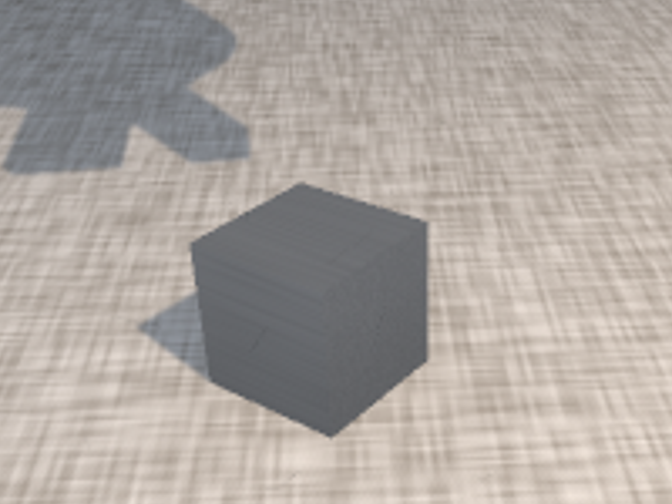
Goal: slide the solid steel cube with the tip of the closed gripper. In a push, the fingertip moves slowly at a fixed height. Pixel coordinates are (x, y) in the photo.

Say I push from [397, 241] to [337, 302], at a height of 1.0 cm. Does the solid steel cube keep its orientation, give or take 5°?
Yes
